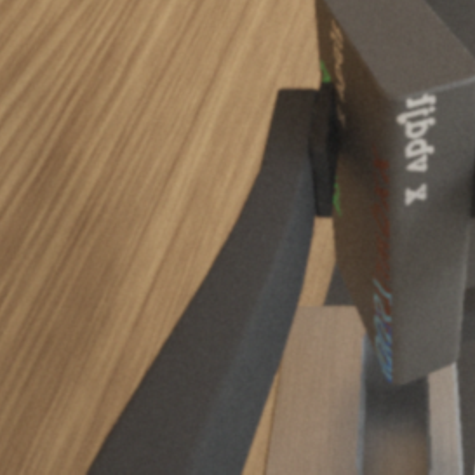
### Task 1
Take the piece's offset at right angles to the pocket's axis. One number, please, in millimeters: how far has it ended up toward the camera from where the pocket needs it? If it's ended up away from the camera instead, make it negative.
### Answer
-3 mm

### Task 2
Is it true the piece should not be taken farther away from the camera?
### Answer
Yes

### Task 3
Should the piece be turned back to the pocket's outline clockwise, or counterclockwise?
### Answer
clockwise

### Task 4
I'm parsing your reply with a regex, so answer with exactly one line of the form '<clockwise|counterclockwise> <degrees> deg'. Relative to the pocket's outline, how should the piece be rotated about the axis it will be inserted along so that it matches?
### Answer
clockwise 23.1 deg

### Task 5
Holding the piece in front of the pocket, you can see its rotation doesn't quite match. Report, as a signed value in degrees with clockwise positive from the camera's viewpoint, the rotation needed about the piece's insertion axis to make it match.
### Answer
+23.1 degrees

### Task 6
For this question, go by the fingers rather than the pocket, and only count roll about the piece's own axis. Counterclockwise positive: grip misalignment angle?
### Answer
+23.1°

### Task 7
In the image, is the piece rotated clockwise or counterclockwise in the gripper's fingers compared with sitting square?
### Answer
counterclockwise

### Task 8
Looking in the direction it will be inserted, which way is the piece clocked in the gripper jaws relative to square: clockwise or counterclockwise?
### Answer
Counterclockwise
